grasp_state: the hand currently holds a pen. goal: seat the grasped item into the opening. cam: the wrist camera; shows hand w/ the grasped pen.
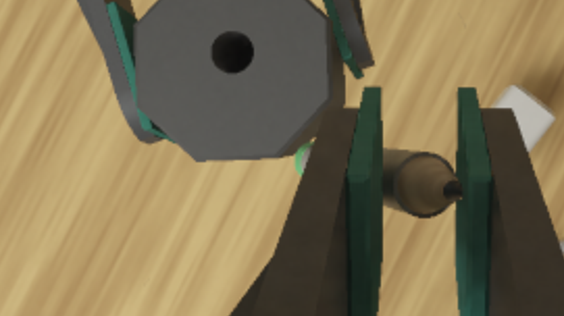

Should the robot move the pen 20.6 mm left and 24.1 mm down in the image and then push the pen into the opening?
Not yet. That move goes the wrong way. Swing the pen's tail end 15 deg left, pivoting on its leading end. Move the pen 20.6 mm left and 24.1 mm up in the image. Then push it straight in.

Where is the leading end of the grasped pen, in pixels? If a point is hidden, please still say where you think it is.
(313, 161)

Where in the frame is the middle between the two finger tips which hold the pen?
(419, 173)

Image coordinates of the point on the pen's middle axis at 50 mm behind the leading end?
(362, 171)

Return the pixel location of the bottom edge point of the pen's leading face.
(313, 176)

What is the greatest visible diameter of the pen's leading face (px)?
30 px

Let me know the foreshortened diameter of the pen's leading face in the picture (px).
30 px

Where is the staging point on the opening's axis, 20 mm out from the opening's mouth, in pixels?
(214, 45)

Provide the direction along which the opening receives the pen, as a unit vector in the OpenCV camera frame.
[-0.01, 0.01, 1.00]

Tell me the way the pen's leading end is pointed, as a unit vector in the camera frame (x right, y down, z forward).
[-0.26, 0.01, 0.96]

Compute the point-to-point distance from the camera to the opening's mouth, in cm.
23.7 cm

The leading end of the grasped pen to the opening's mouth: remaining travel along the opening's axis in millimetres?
Unclear when looking along the axis: probably 0 to 23 mm. A look from the side would help.

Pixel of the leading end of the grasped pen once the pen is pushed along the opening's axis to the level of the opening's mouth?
(322, 158)
